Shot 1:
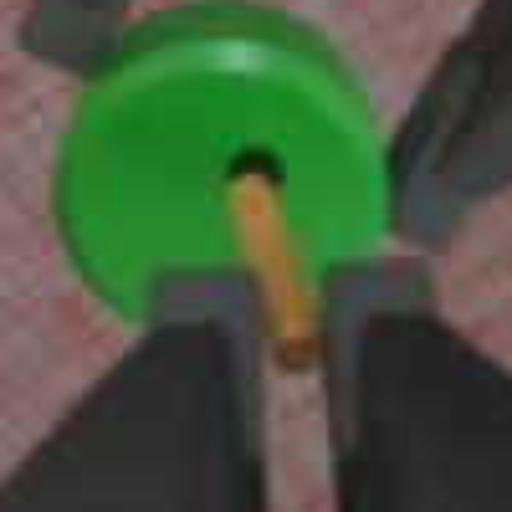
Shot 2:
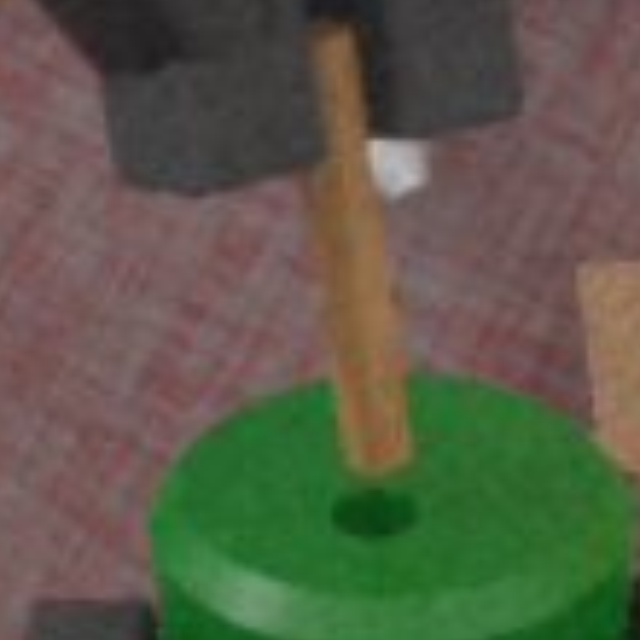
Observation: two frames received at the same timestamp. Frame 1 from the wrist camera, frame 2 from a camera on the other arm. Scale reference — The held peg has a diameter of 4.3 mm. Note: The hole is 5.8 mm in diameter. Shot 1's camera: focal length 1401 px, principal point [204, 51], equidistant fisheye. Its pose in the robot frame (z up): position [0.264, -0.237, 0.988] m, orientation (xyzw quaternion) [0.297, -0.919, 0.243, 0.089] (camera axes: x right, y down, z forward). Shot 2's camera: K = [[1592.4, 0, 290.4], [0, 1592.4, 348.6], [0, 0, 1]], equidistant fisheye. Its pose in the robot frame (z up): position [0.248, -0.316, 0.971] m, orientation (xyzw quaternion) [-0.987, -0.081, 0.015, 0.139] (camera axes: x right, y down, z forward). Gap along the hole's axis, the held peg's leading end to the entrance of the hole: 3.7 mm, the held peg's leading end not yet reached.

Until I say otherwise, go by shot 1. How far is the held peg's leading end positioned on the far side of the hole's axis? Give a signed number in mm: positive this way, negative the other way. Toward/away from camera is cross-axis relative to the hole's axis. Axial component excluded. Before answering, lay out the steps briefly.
Shot 1: tip at [250, 194], hole at [255, 174]
Shot 2: tip at [378, 459], hole at [375, 513]
Let g be the gap along the axis, d the offset away from shot 1's camera, and s the offset to the right in shot 1
s ≈ -0.6 mm
In shot 1 it looks 1.8 mm out along the axis: 0.41 g + 0.91 d = 1.8
In shot 2 it looks 3.4 mm out along the axis: 0.84 g + 0.46 d - 0.29 s = 3.4
Solving: g = 3.7 mm, d = 0.3 mm
=> 0.3
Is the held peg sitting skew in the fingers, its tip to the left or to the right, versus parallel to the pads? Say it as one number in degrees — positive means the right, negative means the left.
-7
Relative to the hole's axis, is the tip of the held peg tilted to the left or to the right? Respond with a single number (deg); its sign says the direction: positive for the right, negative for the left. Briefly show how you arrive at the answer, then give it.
Tip at [250, 194]
20 mm back along its center line: [283, 298]
If it were straight, that would be at [253, 299]
The difference has a component of 29.2 px to the right
At about 12.46 px/mm, that's 29.2 / 12.46 = 2.3 mm
Its rear end leans asin(2.3 / 20) = 7° that way, so its tip points to the left
=> -7
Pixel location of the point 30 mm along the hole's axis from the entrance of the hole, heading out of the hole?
[262, 335]
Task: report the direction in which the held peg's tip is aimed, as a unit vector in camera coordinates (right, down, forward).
[-0.10, -0.32, 0.94]
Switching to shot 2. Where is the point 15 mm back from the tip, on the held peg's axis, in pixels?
[346, 250]
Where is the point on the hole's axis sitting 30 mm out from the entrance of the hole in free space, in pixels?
[361, 61]
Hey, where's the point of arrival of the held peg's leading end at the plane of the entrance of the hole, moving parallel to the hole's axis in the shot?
[379, 507]
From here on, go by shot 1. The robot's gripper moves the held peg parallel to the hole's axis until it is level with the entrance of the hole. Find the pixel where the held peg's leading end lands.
[249, 178]
